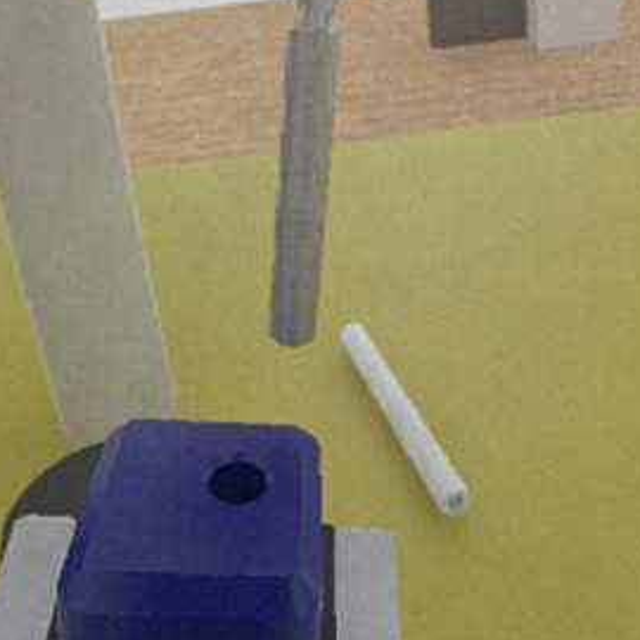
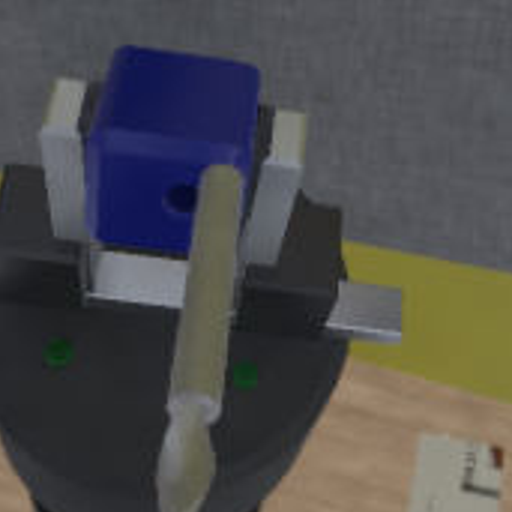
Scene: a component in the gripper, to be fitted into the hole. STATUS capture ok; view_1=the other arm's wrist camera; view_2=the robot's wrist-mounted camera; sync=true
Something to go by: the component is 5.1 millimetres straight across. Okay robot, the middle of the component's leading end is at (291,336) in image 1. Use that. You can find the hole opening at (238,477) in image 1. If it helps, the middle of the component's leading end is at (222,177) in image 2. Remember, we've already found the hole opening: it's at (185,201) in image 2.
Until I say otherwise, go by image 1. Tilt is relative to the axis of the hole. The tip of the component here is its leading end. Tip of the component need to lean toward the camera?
No
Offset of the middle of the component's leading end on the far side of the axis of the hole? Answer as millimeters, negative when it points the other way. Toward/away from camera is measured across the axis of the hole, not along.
12
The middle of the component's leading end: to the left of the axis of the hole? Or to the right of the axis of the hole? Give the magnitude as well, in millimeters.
Right, 4 mm
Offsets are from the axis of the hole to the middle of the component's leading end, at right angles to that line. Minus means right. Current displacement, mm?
-4 mm
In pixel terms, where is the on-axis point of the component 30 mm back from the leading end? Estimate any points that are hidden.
(312,53)
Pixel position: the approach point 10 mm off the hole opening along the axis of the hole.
(242,386)
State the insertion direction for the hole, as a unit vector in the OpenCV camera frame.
[-0.07, 0.94, 0.32]
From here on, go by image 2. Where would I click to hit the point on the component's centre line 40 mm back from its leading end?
(184,484)
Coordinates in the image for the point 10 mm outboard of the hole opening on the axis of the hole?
(175,260)
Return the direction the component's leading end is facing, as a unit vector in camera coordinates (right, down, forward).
[0.02, -0.61, 0.79]
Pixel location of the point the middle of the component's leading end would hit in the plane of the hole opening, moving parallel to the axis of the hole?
(228,138)
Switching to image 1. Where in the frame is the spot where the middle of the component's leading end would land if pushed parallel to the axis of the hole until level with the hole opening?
(288,391)
